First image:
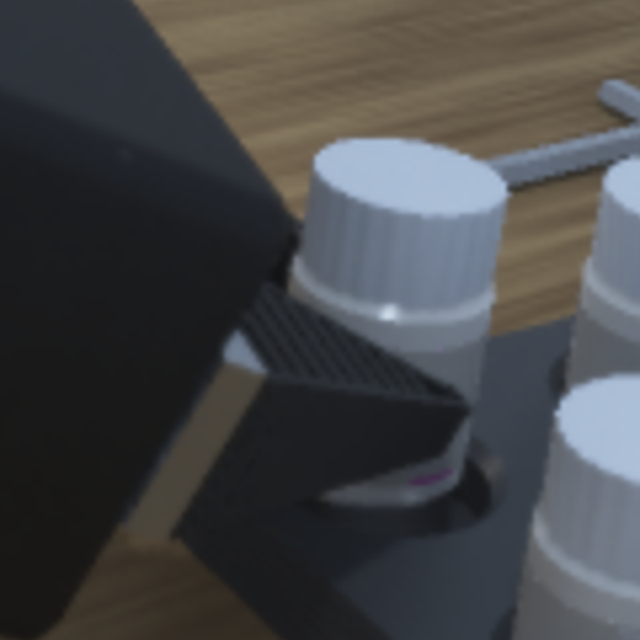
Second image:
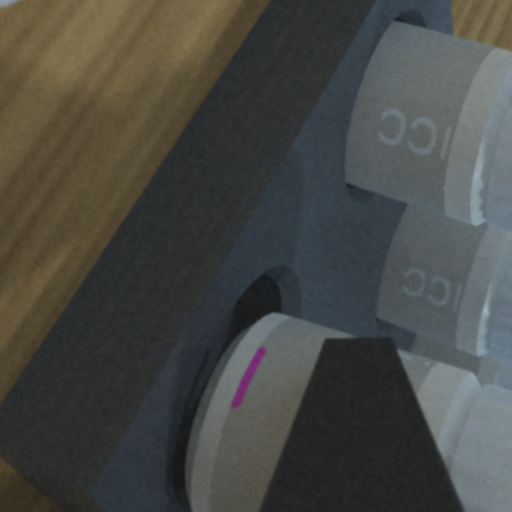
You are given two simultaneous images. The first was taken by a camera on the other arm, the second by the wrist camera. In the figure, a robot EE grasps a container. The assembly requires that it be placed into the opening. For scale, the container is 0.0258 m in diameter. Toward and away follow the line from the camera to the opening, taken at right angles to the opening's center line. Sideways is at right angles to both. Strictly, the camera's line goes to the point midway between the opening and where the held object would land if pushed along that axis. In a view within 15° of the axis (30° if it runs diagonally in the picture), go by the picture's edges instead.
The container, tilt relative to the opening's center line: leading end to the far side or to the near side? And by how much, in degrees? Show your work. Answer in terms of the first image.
If it were straight, the container would be seen about 58° from end-on
It's seen about 62° from end-on
Its back end leans 62 - 58 = 4° to the far side, so its leading end points to the near side
Answer: Near side, 4°

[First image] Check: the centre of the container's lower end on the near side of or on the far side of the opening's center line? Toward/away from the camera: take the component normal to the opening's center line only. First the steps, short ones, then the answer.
The first image: leading end at (361, 467), opening at (391, 470)
The second image: leading end at (232, 414), opening at (243, 384)
Let g be the gap along the axis, d the offset away from the first image's camera, and s the offset to the right in the first image
s ≈ -3.9 mm
In the first image it looks -0.1 mm out along the axis: 0.85 g + 0.53 d = -0.1
In the second image it looks 3.6 mm across the axis (down is positive): -0.81 d - 0.58 s = 3.6
Solving: g = 0.9 mm, d = -1.7 mm
Answer: Near side

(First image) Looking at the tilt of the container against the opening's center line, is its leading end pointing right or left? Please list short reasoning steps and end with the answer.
Leading end at (361, 467)
30 mm back along its center line: (397, 256)
If it were straight, that would be at (388, 262)
The difference has a component of 7.8 px right
At about 8.02 px/mm, that's 7.8 / 8.02 = 1.0 mm
Its back end leans asin(1.0 / 30) = 2° that way, so its leading end points left
Answer: Left

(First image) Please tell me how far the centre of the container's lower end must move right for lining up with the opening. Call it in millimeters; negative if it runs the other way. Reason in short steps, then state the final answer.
Leading end at (361, 467), opening at (391, 470)
Gap along the axis ≈ 0.9 mm
Pushed straight in, it lands at (360, 473)
Its miss has a component of 30.3 px left
Scale that way ≈ 7.7 px/mm
Offset = 30.3 / 7.7 = 3.9 mm
Answer: 3.9
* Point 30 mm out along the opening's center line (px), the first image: (419, 266)
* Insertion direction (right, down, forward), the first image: [-0.14, 0.91, 0.40]
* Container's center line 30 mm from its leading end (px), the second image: (468, 497)
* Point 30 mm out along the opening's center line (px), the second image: (468, 481)
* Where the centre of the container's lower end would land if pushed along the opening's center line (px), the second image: (225, 411)
